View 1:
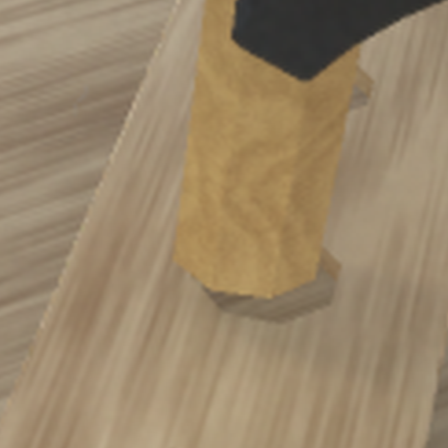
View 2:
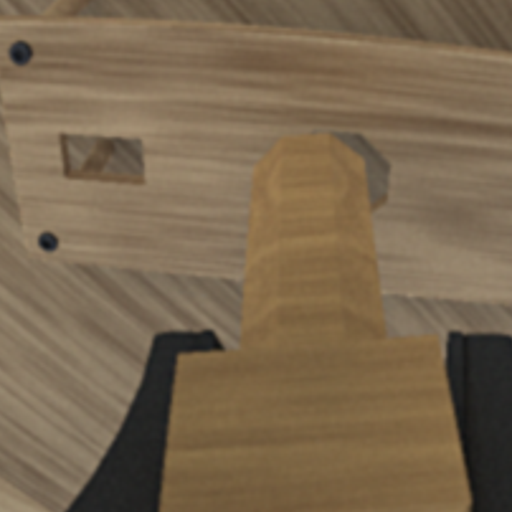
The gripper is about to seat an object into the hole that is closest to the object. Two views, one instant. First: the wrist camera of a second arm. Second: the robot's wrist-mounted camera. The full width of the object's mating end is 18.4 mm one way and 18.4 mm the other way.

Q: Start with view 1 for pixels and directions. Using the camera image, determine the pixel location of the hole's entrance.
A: (266, 270)
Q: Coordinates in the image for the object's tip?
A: (245, 252)
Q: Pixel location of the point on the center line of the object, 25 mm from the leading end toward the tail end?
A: (272, 83)
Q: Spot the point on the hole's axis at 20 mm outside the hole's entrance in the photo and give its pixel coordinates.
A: (284, 154)
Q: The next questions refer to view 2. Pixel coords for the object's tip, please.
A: (310, 182)
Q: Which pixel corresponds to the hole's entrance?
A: (334, 179)
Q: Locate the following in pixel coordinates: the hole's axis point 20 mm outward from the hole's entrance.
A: (324, 246)
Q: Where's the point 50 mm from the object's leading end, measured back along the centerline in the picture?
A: (317, 404)
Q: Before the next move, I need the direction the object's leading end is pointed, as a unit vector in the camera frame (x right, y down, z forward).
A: [-0.12, -0.62, 0.77]
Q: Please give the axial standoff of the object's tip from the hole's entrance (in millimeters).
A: 5.9 mm
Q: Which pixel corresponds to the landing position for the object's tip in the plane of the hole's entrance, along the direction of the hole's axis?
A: (314, 164)
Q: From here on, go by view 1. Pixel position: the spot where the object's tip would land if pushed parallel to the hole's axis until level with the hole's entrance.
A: (241, 285)
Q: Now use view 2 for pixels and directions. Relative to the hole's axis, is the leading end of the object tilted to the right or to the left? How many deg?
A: left, 7°
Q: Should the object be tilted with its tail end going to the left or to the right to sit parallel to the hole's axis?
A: left
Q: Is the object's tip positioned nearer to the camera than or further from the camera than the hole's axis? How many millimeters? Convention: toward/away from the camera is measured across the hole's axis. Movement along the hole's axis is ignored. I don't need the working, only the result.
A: nearer, 2.2 mm
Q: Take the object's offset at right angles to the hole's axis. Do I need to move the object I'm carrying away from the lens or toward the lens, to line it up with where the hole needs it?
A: I need to move it away from the lens.
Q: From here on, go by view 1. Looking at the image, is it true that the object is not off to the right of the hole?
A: Yes
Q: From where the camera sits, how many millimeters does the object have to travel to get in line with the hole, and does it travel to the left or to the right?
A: 3.0 mm, to the right
